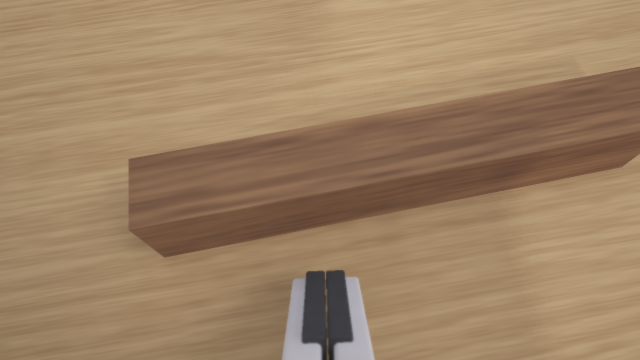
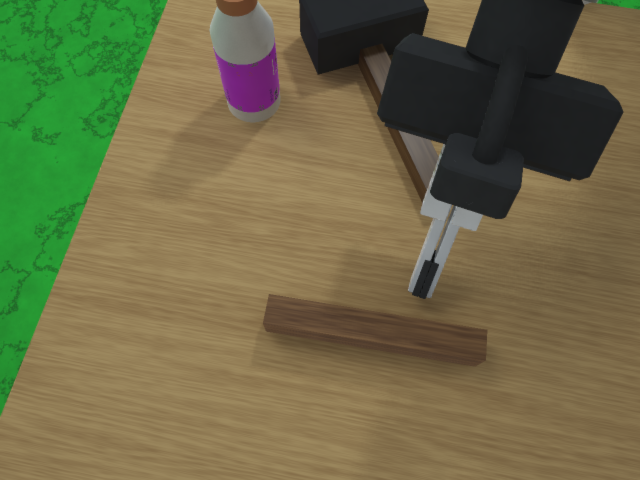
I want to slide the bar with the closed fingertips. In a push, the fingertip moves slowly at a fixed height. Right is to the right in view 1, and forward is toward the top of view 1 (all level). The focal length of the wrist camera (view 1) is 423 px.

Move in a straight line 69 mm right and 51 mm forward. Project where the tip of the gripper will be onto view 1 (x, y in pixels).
(530, 147)

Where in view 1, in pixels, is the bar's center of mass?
(398, 163)

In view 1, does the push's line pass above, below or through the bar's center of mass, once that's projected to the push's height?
Below it

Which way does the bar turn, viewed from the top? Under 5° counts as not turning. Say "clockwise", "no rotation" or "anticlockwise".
anticlockwise

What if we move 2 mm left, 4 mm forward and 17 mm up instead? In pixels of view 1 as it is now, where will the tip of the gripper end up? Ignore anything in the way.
(318, 278)
